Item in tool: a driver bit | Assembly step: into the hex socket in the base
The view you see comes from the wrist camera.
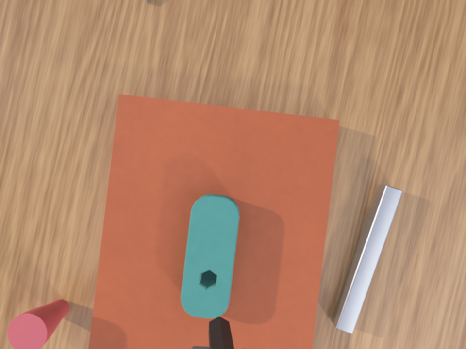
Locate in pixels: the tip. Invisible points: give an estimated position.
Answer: (218, 326)

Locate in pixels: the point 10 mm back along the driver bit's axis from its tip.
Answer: (220, 341)

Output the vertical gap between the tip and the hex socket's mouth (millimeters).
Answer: 38 mm

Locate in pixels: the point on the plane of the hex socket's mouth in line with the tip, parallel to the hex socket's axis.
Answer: (222, 289)

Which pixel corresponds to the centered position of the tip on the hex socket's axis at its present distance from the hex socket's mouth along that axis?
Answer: (199, 313)

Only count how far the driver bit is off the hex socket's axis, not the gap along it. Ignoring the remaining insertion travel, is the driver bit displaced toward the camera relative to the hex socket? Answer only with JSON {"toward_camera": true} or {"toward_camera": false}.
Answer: {"toward_camera": false}

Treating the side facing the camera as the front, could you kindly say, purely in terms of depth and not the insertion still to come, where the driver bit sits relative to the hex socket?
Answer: Behind it

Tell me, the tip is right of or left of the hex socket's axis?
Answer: Right

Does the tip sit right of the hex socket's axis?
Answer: Yes
